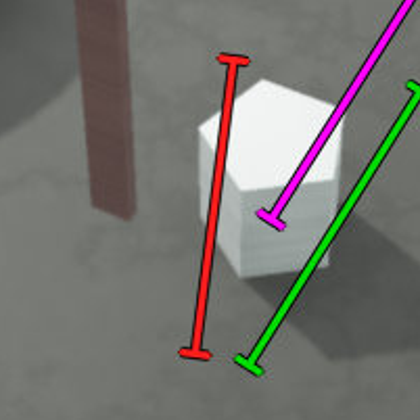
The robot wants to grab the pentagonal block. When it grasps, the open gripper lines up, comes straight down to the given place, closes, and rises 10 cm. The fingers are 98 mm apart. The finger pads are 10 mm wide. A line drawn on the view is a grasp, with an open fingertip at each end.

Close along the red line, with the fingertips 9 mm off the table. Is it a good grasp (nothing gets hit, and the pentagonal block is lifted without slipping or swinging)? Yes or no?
No
